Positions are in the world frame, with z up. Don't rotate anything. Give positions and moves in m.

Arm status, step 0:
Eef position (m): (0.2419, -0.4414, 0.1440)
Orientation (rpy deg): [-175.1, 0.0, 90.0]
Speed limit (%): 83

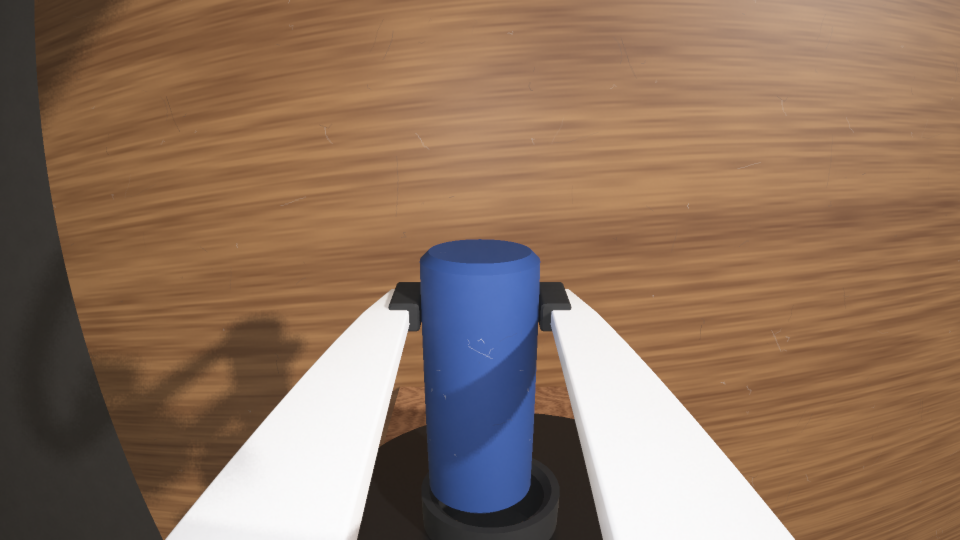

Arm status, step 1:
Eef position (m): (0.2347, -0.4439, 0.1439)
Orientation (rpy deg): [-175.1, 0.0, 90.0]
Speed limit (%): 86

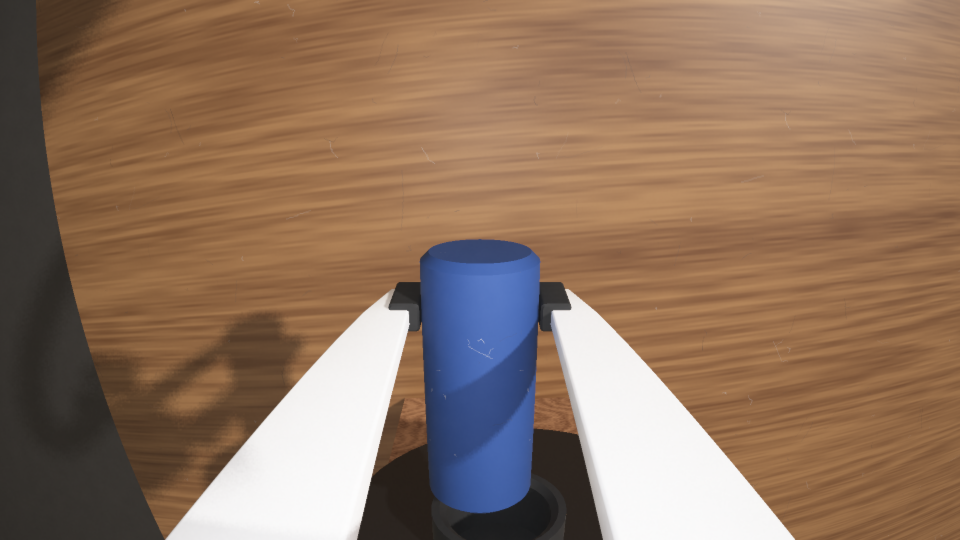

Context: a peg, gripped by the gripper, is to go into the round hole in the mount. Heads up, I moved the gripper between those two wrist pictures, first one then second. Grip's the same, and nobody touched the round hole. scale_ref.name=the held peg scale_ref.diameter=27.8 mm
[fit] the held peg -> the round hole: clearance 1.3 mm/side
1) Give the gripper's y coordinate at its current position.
-0.4439 m
